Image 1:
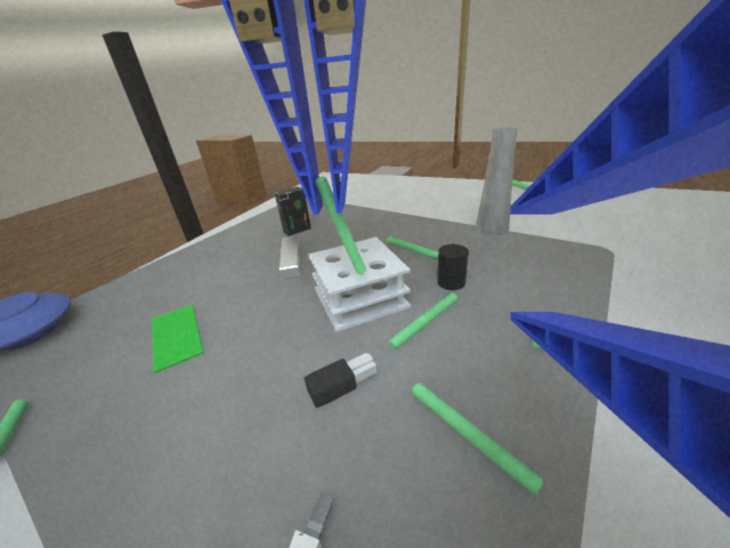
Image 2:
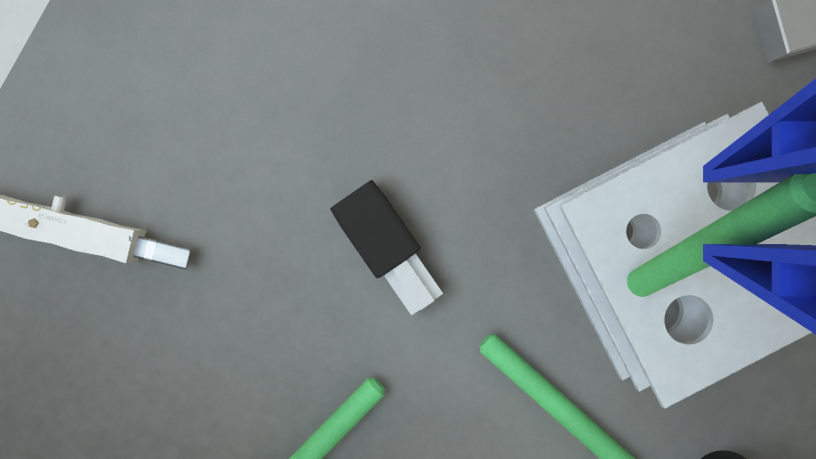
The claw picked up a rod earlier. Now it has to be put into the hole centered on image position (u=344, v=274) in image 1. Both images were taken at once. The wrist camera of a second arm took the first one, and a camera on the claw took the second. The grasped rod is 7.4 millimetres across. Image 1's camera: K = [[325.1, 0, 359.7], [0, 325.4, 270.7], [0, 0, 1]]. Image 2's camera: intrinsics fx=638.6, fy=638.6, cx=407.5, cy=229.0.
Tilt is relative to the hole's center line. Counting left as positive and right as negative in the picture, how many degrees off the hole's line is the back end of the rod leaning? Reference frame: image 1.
16.3°
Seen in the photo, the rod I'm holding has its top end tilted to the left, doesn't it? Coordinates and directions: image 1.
Yes
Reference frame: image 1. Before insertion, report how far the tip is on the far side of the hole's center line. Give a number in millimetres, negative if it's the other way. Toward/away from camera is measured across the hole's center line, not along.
-4.7
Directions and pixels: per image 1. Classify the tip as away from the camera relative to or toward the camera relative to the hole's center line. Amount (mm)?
Toward, 4.7 mm
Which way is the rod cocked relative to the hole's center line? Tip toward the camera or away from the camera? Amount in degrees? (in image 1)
Toward, 5.7 degrees
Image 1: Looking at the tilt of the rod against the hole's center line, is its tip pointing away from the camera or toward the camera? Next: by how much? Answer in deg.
Toward, 5.7 degrees
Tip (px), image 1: (362, 272)
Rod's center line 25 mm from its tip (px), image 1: (348, 241)
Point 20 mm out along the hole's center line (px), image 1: (340, 249)
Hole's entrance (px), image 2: (643, 231)
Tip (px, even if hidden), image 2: (639, 283)
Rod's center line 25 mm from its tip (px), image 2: (683, 259)
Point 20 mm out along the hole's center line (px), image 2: (676, 231)
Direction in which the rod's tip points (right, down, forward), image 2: [-0.05, 0.29, 0.95]
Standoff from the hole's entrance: 2.6 mm
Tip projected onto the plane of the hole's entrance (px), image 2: (635, 282)
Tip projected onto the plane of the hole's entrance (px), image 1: (362, 275)
